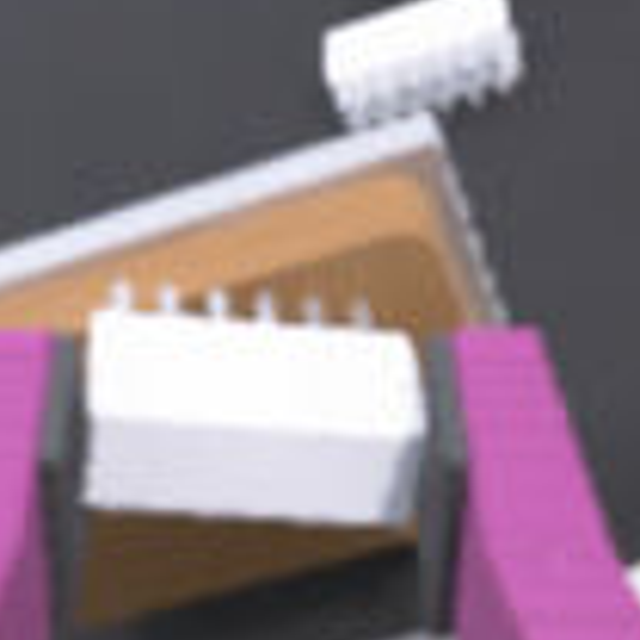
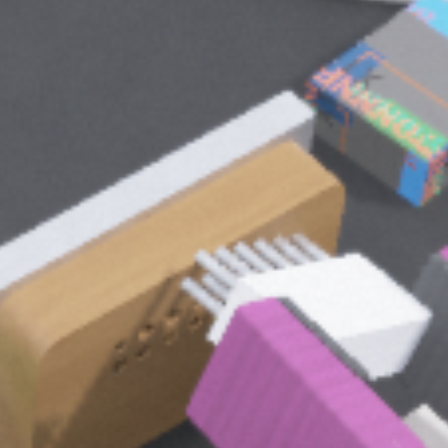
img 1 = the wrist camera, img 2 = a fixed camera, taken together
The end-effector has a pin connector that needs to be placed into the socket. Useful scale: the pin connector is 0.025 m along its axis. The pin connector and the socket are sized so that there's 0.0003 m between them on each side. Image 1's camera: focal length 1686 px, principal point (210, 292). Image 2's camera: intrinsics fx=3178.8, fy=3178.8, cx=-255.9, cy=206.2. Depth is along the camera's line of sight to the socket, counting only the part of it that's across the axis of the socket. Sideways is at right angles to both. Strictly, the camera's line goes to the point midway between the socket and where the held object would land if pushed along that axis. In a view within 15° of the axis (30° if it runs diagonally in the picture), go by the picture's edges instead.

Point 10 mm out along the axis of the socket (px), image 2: (225, 361)

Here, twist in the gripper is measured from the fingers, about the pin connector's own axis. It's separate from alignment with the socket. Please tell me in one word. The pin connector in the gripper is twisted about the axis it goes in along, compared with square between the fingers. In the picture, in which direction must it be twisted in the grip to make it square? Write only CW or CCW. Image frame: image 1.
CCW

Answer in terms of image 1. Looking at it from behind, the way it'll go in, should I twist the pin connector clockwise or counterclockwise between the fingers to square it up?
counterclockwise

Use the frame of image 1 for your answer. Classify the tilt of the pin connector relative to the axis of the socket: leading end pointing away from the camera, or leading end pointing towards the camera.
Away

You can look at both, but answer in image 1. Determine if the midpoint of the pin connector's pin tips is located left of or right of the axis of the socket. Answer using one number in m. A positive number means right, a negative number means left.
0.0050

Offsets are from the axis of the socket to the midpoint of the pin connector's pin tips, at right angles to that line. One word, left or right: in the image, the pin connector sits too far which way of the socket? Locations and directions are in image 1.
right

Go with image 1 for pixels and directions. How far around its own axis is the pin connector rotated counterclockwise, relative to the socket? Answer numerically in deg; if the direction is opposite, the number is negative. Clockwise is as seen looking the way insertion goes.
-29

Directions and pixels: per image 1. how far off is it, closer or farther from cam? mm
closer, 12.2 mm

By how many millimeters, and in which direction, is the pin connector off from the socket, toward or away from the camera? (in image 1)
12.2 mm toward the camera
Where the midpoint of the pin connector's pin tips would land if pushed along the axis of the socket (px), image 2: (235, 254)

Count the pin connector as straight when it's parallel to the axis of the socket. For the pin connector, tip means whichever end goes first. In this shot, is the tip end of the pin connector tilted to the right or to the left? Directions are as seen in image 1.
It's tilted to the left.

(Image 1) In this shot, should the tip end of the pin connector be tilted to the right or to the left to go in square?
It should be tilted to the right.
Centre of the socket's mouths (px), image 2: (183, 320)
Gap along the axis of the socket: 0.0012 m
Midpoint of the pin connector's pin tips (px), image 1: (238, 321)
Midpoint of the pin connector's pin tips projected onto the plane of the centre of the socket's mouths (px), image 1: (238, 314)
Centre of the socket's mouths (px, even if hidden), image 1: (189, 403)
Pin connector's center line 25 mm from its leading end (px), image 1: (255, 468)
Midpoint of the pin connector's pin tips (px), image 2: (241, 259)
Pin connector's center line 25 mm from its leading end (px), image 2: (360, 356)
